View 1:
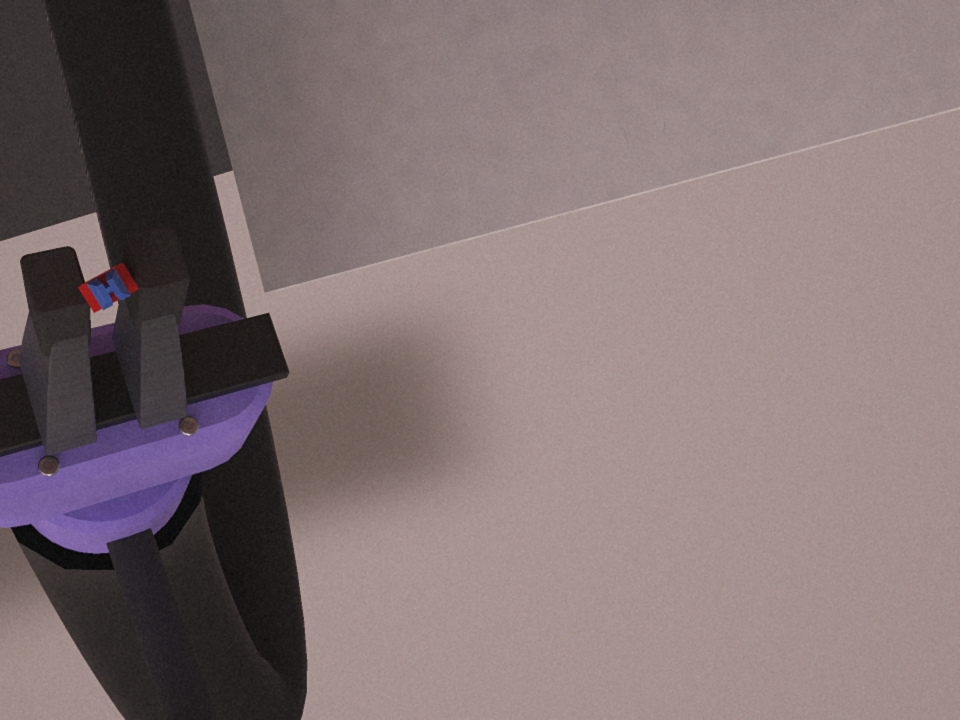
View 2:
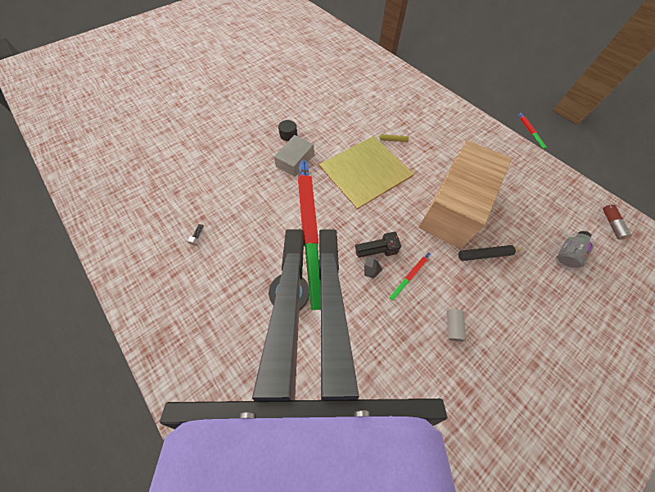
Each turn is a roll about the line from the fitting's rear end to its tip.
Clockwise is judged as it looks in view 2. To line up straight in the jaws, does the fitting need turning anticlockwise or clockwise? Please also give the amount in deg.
Anticlockwise, 16 deg
